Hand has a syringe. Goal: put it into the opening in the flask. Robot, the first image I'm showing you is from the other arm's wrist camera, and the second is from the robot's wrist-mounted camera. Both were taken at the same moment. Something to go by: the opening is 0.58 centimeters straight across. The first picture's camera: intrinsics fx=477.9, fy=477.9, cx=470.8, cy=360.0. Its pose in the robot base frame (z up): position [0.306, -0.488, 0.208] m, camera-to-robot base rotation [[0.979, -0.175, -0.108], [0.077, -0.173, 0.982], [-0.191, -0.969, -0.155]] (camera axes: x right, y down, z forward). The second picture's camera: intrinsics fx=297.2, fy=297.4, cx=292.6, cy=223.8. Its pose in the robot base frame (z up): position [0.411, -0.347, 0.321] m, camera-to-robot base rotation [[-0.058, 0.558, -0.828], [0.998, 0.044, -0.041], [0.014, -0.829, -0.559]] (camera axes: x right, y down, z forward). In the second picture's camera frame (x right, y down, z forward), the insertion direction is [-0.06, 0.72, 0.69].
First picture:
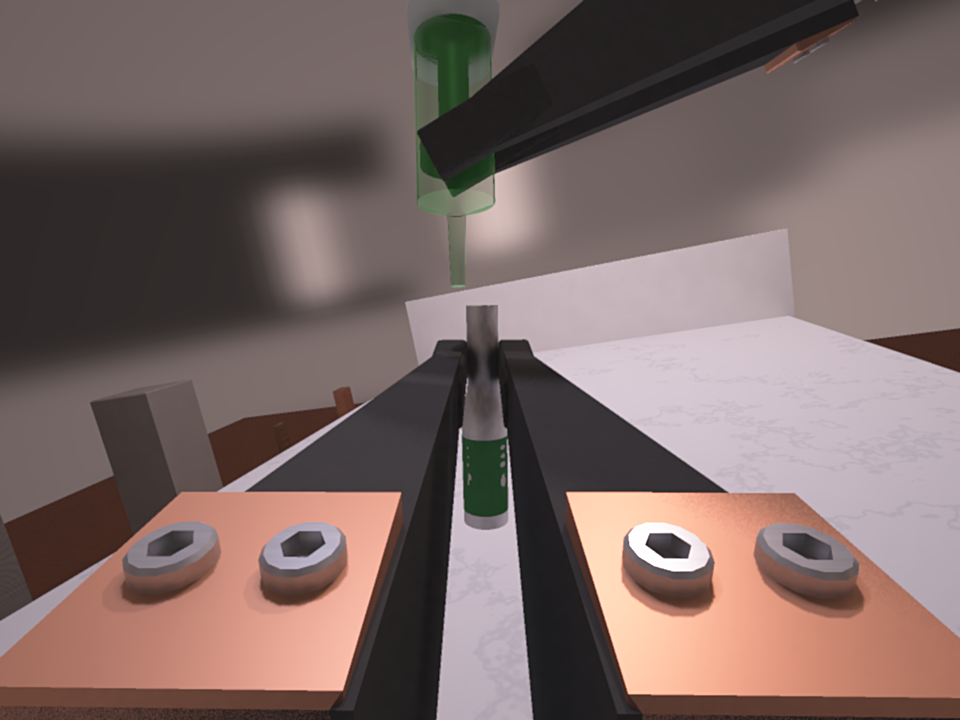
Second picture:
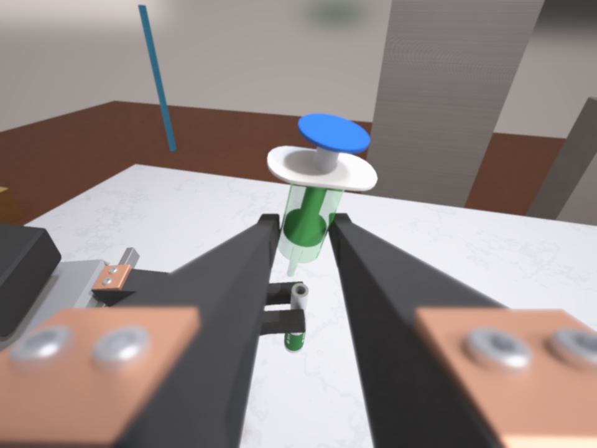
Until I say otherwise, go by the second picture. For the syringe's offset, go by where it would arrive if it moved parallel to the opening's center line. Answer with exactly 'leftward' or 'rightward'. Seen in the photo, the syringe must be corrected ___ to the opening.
rightward

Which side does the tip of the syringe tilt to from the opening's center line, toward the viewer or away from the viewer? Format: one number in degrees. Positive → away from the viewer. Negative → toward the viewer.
-1

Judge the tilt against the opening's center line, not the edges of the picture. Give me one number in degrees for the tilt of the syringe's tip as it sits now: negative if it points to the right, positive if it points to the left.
+8°

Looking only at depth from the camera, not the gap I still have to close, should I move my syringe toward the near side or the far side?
Toward the near side.

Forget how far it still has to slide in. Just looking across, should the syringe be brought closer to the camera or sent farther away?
closer

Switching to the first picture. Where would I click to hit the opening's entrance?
(481,305)

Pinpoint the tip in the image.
(458,286)

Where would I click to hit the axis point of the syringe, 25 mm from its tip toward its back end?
(456,196)

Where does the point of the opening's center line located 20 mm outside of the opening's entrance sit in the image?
(480,234)

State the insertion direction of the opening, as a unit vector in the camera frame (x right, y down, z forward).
[0.02, 0.99, 0.12]

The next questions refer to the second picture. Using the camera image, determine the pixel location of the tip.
(290,274)

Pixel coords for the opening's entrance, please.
(300,290)

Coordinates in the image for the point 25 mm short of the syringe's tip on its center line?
(299,243)

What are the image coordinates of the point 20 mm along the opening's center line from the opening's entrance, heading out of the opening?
(303,267)

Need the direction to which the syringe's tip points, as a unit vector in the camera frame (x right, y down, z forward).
[-0.19, 0.71, 0.67]

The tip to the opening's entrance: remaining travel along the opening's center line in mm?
5.5 mm

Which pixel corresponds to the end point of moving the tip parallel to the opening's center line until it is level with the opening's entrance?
(289,280)

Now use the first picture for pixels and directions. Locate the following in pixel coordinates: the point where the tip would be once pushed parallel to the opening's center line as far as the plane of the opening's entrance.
(458,306)

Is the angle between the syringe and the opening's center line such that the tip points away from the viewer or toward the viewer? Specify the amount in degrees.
8° toward

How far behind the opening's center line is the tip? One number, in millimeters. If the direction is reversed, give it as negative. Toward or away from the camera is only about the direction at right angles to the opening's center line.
-5.7

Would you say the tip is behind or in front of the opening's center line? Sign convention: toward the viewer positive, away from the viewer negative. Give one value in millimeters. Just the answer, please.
+5.7
